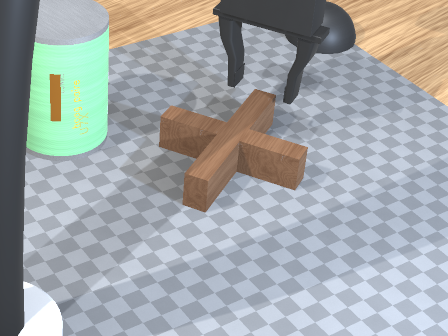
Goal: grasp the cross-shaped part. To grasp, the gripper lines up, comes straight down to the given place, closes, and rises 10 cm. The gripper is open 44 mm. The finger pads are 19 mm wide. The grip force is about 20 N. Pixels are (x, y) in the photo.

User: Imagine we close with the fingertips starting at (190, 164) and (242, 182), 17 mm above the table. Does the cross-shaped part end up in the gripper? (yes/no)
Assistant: yes
